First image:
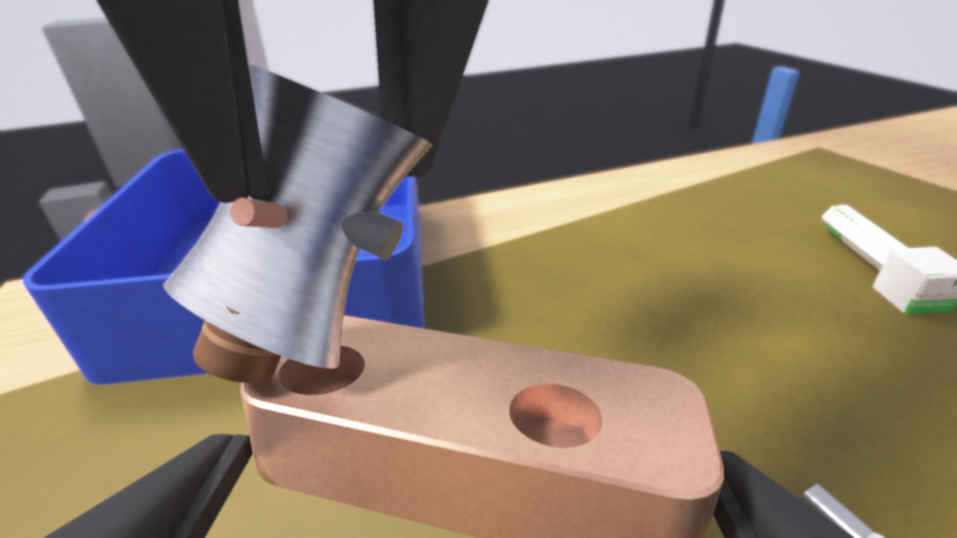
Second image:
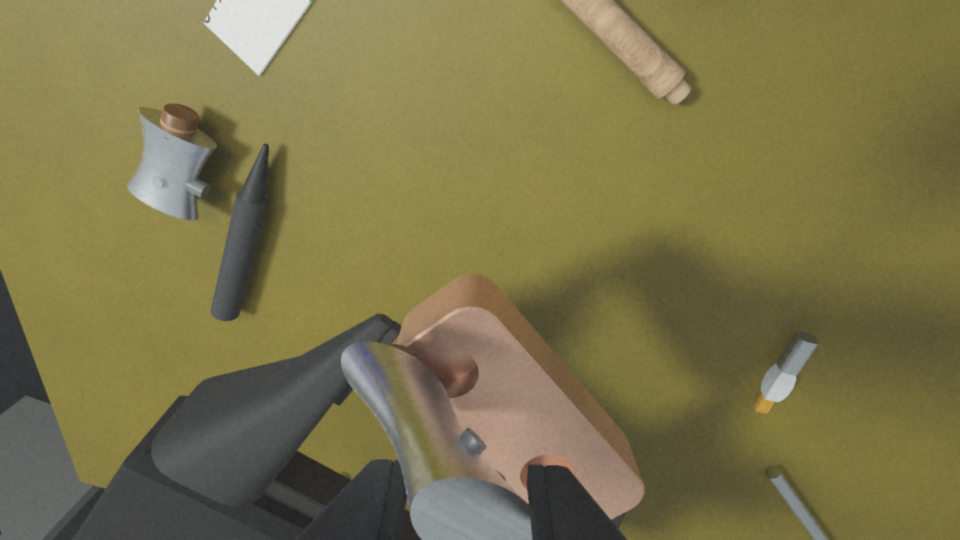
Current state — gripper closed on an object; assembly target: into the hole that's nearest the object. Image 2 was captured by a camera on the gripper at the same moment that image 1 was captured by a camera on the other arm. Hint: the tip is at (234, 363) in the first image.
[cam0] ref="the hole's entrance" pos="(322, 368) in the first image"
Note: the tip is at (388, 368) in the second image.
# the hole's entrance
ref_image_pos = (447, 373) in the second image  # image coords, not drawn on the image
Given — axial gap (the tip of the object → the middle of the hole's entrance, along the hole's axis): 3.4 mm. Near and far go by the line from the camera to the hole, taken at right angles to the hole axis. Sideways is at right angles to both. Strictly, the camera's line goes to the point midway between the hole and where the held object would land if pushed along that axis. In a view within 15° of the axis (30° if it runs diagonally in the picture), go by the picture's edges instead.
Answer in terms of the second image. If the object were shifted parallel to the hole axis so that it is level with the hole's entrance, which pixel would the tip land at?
(391, 358)
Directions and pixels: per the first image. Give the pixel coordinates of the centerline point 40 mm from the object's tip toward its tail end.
(335, 112)
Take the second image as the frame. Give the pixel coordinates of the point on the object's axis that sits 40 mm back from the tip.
(480, 521)
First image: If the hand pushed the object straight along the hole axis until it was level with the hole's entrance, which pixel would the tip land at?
(238, 382)
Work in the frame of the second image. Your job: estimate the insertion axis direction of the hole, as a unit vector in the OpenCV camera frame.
[0.01, -0.40, 0.92]
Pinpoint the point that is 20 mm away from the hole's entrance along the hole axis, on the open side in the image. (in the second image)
(440, 442)
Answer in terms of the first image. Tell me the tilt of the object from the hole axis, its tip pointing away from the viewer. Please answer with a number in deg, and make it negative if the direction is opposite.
-6.6
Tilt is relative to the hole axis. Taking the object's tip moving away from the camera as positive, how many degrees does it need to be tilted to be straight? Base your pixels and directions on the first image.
6.6°
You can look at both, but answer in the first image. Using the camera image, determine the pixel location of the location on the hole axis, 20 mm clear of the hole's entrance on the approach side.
(308, 252)
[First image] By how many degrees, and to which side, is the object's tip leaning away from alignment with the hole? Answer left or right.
27.6 degrees, left
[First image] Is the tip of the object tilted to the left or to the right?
The tip is tilted to the left.
